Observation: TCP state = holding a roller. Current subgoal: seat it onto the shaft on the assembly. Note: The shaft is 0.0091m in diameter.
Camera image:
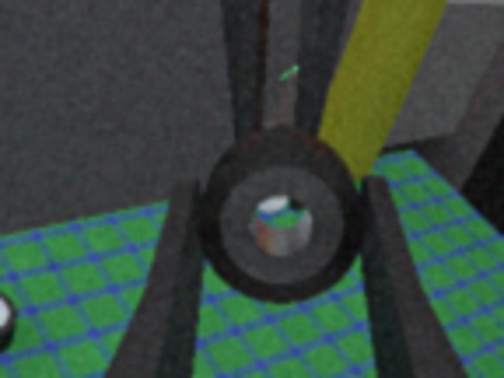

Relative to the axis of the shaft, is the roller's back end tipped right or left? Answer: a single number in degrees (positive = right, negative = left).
3
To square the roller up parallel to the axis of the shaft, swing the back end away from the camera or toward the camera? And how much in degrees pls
away, 4°
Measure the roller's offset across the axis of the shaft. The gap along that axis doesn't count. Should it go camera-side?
No.
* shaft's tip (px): (268, 193)
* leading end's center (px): (281, 201)
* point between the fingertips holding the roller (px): (281, 207)
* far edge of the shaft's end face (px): (264, 211)
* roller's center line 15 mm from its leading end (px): (281, 223)
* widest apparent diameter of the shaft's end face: 39 px
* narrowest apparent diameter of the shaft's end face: 36 px
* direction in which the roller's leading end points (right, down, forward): [-0.02, -0.24, 0.97]
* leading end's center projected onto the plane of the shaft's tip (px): (288, 165)
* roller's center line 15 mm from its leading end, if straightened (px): (275, 228)
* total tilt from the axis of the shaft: 5°
